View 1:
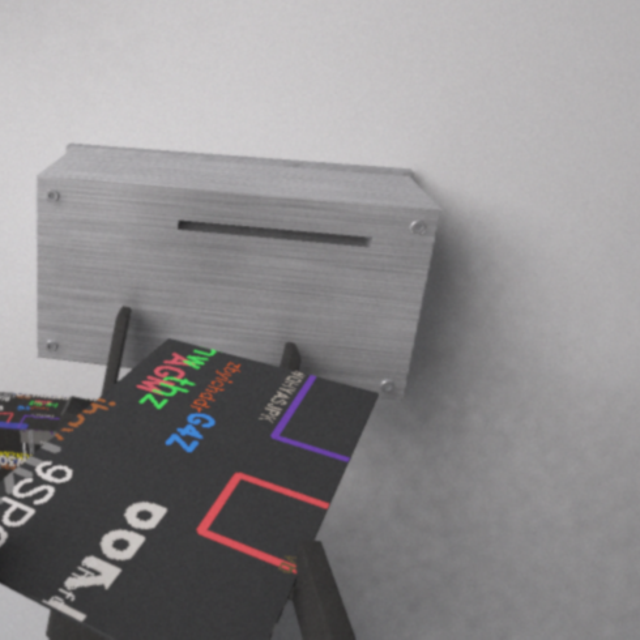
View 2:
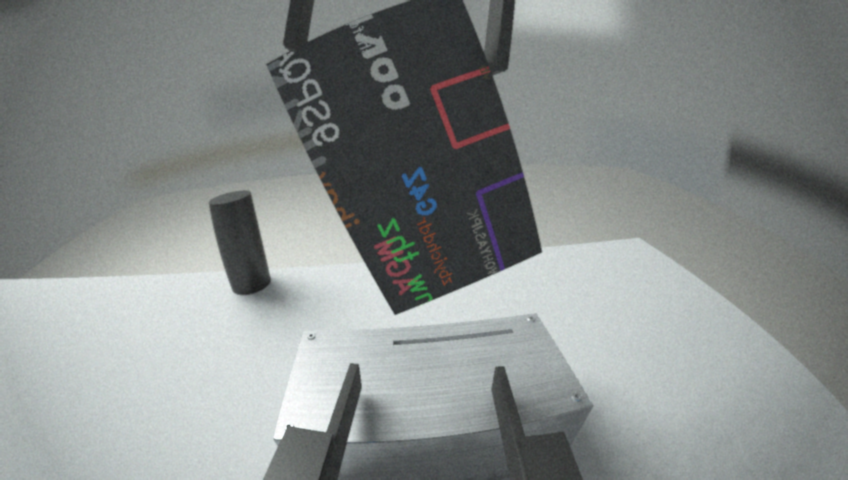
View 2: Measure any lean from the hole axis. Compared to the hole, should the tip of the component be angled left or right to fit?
Left.
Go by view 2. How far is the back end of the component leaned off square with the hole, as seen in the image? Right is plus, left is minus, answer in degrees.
-20°
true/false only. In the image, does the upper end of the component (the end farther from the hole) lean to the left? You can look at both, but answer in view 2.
true
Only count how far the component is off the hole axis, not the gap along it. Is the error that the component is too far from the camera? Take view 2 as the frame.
No
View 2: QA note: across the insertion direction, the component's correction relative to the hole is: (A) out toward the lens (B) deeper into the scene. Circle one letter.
B
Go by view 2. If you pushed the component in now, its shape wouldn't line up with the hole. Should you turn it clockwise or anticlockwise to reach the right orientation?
Turn it clockwise.
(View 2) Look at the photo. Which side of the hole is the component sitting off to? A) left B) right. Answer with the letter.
B
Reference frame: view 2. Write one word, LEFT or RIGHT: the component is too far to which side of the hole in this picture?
RIGHT
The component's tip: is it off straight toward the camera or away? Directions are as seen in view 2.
Away, by 6°.
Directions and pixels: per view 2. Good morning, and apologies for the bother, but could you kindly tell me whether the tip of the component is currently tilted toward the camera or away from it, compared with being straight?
Away
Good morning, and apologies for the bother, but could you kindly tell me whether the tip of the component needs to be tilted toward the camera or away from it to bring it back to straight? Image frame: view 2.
Toward
